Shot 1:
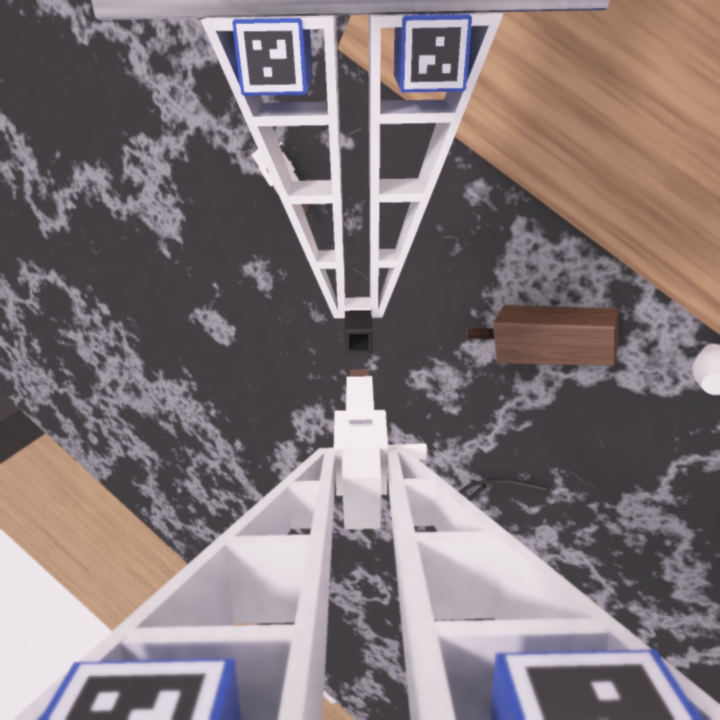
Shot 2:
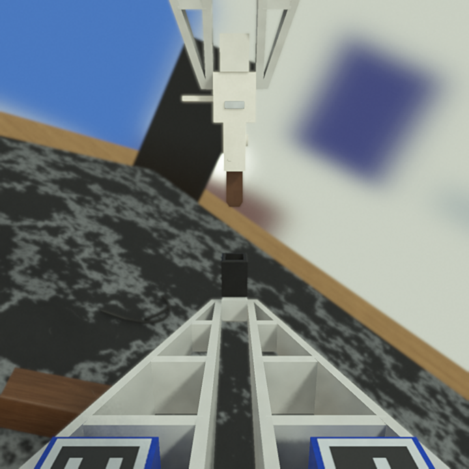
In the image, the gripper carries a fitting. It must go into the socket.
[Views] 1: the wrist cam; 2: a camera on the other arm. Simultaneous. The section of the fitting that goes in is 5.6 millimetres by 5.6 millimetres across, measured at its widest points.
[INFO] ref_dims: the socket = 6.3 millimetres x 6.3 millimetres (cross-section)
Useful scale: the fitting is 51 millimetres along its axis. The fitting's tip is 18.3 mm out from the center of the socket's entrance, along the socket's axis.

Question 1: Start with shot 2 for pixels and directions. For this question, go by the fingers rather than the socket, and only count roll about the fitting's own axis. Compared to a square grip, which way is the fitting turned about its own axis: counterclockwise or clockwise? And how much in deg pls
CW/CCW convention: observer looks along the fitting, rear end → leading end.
0°
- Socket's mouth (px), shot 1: (358,342)
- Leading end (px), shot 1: (359,374)
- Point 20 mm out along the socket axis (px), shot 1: (359,377)
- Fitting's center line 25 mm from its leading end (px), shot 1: (360,429)
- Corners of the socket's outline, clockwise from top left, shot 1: (348,334), (368,333), (368,350), (349,350)
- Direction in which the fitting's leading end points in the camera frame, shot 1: [-0.01, -0.55, 0.83]
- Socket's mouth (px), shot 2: (234,256)
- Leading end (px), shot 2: (234,205)
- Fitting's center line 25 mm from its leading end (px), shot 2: (234,129)
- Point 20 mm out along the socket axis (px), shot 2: (234,200)
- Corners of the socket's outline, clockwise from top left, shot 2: (225,253), (243,253), (243,259), (225,259)
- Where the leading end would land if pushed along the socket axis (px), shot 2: (234,256)
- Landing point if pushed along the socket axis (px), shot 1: (358,342)
